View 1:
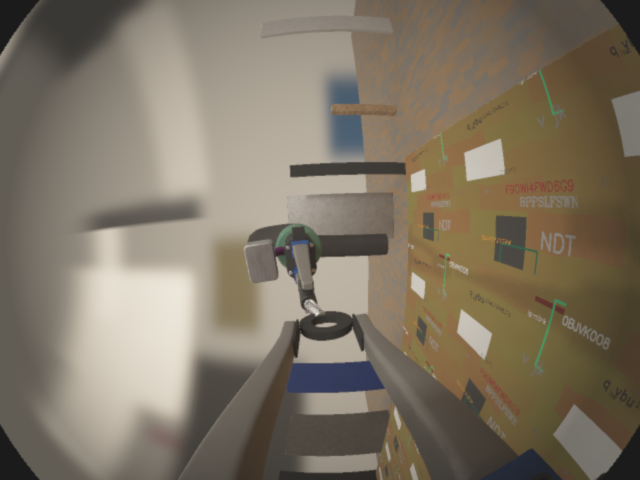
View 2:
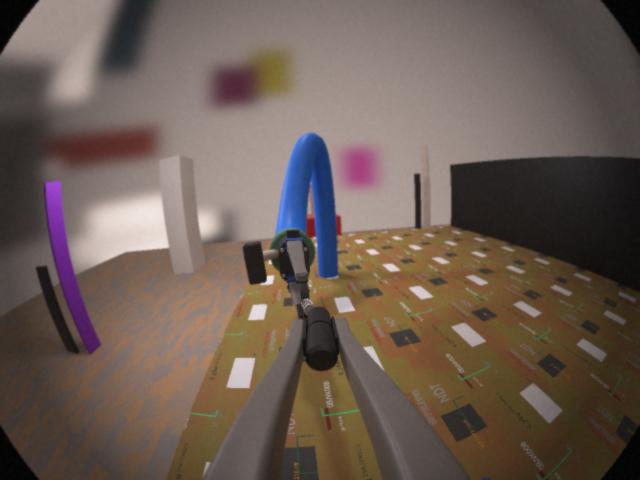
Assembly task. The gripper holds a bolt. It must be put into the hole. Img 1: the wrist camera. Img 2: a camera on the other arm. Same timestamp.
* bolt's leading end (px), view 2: (310, 310)
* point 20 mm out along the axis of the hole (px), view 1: (311, 316)
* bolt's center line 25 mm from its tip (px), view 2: (306, 303)
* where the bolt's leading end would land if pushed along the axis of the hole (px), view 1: (308, 297)
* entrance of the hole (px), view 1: (309, 303)
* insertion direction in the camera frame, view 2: [0.03, 0.05, -1.00]
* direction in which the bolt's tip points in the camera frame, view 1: [-0.28, -0.03, 0.96]
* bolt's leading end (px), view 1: (309, 304)
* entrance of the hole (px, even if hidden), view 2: (318, 316)
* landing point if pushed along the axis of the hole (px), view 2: (310, 316)
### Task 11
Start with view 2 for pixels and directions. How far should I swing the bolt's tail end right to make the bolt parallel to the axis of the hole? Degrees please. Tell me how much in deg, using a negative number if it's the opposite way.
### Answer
+7
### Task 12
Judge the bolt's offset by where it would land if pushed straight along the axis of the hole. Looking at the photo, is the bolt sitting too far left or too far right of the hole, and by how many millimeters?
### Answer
Too far left, 5 mm
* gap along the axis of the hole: 11 mm
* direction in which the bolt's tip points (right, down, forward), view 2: [0.15, -0.11, -0.98]
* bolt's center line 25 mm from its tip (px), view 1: (319, 316)
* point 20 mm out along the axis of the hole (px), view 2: (317, 305)
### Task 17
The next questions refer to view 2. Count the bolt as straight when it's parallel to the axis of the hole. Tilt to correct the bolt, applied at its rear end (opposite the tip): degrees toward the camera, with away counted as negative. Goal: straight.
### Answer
9°
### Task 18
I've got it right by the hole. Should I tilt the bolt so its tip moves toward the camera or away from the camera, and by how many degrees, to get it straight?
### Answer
Tip away from the camera, 9°
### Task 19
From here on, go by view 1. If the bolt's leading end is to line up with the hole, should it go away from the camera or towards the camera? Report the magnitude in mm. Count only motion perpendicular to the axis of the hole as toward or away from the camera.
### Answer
5 mm away
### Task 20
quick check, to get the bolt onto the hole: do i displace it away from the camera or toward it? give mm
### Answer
away from the camera, 5 mm
